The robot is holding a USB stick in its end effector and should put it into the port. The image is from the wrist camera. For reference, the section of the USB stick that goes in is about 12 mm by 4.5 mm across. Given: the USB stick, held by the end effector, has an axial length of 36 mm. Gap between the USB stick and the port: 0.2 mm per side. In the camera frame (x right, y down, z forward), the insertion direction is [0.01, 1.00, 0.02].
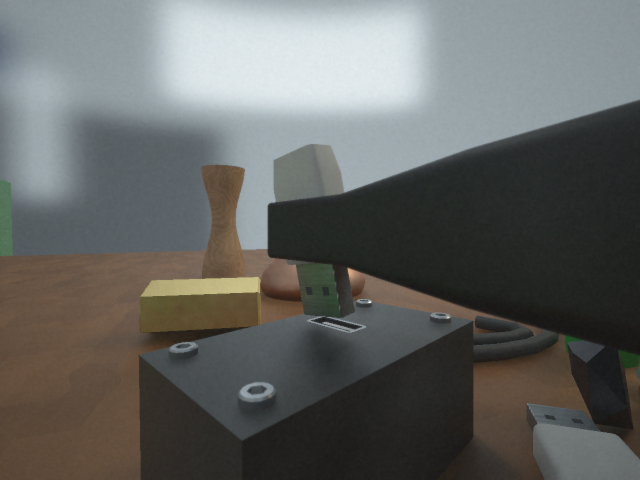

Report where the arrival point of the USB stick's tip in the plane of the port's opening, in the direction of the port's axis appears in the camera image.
(328,326)

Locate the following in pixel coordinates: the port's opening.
(335,323)

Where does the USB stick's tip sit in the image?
(328,313)

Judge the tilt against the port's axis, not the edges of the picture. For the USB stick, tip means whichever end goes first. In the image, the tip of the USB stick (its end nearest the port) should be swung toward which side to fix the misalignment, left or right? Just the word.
left

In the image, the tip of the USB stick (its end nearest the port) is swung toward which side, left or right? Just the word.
right

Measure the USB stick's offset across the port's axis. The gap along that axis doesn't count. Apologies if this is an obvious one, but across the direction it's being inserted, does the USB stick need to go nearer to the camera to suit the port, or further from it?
further

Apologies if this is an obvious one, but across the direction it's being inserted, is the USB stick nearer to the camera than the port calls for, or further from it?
nearer

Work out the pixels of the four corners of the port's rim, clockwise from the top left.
(309,320), (324,316), (363,326), (349,331)

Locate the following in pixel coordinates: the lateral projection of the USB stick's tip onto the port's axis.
(335,311)

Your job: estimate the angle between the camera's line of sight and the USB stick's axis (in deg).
76°

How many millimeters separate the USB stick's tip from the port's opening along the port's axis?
2.9 mm

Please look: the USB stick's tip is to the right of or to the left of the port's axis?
Left

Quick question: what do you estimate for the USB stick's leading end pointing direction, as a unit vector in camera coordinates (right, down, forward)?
[0.17, 0.99, 0.02]

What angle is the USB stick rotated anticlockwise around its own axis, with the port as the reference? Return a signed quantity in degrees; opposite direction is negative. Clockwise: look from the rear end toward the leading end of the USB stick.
0
